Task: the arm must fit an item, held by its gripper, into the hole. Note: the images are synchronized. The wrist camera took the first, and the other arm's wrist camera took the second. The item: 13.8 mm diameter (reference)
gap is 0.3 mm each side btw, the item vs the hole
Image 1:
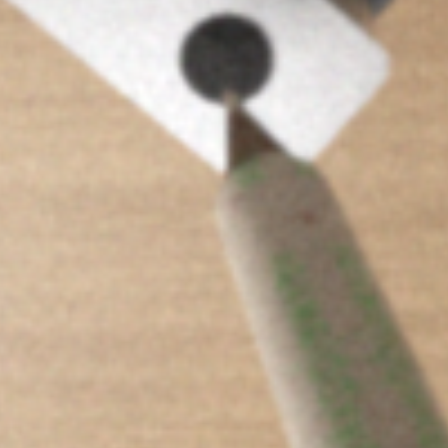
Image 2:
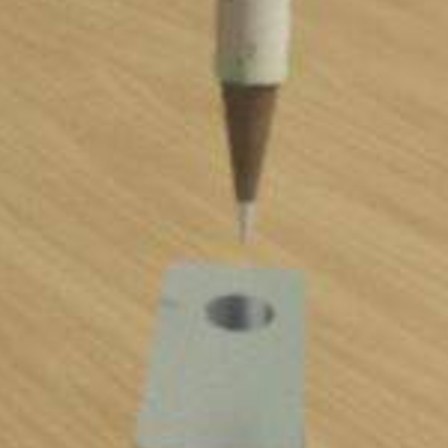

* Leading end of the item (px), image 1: (229, 96)
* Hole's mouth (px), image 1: (226, 60)
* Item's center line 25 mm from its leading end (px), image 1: (262, 177)
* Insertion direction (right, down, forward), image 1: [0.00, -0.41, 0.91]
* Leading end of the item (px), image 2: (244, 240)
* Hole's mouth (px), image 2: (238, 312)
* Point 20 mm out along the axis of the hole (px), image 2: (243, 225)
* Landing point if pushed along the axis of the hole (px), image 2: (240, 310)
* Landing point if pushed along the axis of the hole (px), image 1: (230, 65)
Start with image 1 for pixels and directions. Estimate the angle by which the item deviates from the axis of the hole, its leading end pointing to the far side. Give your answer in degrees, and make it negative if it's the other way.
-6
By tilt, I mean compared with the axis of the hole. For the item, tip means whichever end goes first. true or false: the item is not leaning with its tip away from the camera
true
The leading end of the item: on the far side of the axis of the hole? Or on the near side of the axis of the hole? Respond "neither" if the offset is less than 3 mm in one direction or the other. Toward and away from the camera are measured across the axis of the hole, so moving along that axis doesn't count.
neither
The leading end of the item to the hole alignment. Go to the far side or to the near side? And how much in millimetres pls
Near side, 0.8 mm
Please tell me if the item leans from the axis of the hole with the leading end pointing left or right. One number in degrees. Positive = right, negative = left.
-10
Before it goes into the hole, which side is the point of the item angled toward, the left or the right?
It's angled toward the left.
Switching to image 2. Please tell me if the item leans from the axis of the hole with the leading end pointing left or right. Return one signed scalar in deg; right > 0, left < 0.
1
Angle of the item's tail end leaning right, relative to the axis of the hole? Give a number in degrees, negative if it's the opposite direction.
-1
